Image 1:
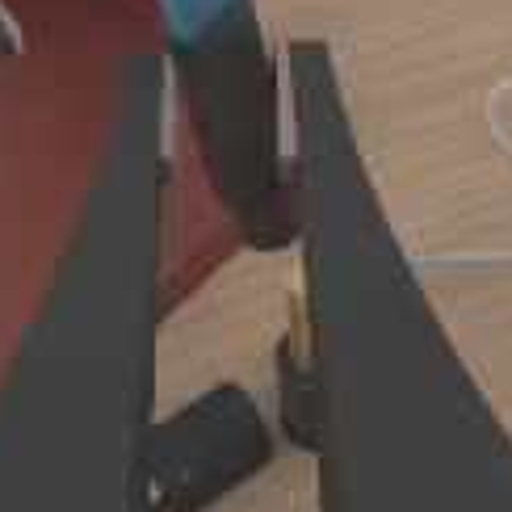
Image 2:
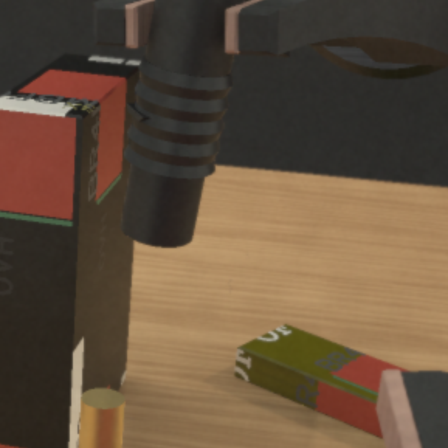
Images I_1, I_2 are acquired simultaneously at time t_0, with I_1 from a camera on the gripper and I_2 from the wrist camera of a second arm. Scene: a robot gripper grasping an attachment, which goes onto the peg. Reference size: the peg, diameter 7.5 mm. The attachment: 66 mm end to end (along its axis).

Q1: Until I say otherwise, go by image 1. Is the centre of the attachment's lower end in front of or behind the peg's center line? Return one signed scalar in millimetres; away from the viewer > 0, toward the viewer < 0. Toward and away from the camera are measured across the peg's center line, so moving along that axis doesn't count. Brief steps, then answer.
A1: Image 1: bottom at [271, 222], peg at [302, 277]
Image 2: bottom at [156, 233], peg at [102, 398]
Let g be the gap along the axis, d the offset away from image 1's camera, and s the offset to the right in image 1
s ≈ -4.7 mm
In image 1 it looks 9.3 mm out along the axis: 0.54 g + 0.84 d + 0.02 s = 9.3
In image 2 it looks 27.7 mm out along the axis: 0.88 g - 0.43 d + 0.19 s = 27.7
Solving: g = 28.9 mm, d = -7.4 mm
=> -7.4
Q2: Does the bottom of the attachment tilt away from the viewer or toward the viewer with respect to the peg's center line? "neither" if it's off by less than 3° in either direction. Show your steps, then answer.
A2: Bottom at [271, 222]
30 mm back along its center line: [234, 105]
If it were straight, that would be at [257, 102]
The difference has a component of 0.1 px away from the viewer
At about 4.89 px/mm, that's 0.1 / 4.89 = 0.0 mm
Its rear end leans asin(0.0 / 30) = 0° that way
=> neither
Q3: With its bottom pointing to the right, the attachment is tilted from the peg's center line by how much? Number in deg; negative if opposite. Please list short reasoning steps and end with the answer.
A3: Bottom at [271, 222]
30 mm back along its center line: [234, 105]
If it were straight, that would be at [257, 102]
The difference has a component of 22.9 px to the left
At about 6.65 px/mm, that's 22.9 / 6.65 = 3.4 mm
Its rear end leans asin(3.4 / 30) = 7° that way, so its bottom points to the right
=> +7
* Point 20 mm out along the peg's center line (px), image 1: [297, 216]
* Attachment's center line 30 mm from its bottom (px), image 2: [189, 56]
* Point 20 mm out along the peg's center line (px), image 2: [108, 290]
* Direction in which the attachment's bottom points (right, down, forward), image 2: [-0.16, 0.89, 0.44]
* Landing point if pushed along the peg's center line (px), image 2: [145, 387]
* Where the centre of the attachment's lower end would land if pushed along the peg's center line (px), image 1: [281, 313]
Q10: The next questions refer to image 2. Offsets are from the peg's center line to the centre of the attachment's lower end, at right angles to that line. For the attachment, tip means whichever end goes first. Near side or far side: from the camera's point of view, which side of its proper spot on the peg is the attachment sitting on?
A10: Far side
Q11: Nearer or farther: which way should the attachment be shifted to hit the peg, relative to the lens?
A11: Nearer
